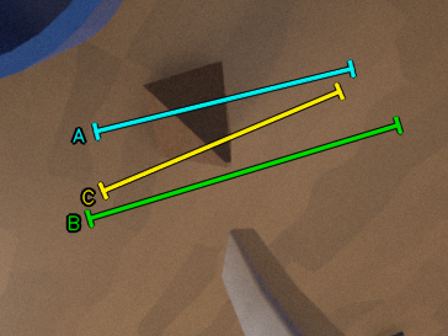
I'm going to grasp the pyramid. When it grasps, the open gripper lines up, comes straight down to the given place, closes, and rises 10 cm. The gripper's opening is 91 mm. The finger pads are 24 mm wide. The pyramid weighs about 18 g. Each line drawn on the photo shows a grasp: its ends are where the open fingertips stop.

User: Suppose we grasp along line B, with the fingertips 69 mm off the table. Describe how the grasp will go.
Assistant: The fingers miss it, and close on air.
